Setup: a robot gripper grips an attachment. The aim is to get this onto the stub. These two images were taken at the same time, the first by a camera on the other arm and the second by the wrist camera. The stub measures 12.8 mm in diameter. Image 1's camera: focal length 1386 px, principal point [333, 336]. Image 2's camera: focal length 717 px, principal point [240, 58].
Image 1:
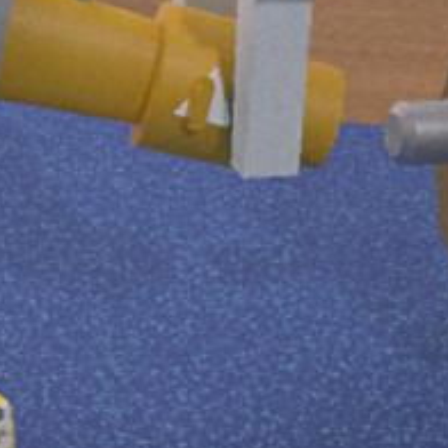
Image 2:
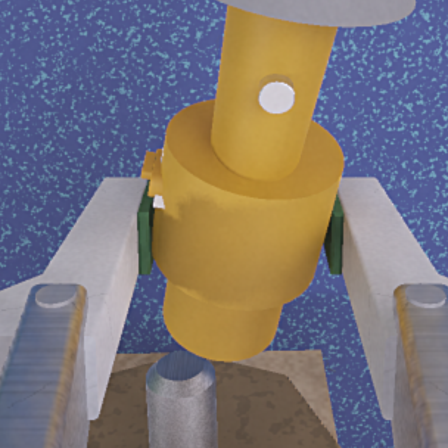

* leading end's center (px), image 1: [327, 118]
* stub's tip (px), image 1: [393, 134]
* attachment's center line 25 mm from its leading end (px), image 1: [207, 88]
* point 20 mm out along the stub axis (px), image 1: [299, 139]
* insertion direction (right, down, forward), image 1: [0.92, -0.10, 0.38]
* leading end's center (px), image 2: [220, 315]
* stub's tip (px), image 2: [180, 365]
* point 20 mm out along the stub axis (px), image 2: [175, 265]
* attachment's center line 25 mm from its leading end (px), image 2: [243, 202]
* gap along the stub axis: 11.0 mm
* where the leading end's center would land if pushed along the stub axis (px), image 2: [221, 370]
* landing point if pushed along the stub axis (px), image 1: [377, 116]

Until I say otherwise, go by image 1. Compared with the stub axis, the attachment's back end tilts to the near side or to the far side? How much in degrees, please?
6° to the far side

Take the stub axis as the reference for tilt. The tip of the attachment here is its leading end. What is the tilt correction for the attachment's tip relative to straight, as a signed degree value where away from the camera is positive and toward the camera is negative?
+6°

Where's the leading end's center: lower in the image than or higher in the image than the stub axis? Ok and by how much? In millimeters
3.8 mm higher

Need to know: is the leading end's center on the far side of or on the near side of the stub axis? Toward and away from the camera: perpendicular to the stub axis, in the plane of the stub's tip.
far side

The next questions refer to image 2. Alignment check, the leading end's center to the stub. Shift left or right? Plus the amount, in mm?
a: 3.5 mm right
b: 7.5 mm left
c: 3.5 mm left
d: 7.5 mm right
b

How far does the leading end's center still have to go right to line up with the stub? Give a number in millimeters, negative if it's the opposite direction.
-7.5

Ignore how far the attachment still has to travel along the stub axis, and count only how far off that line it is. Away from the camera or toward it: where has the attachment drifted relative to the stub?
Toward it

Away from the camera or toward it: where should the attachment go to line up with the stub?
Away from it
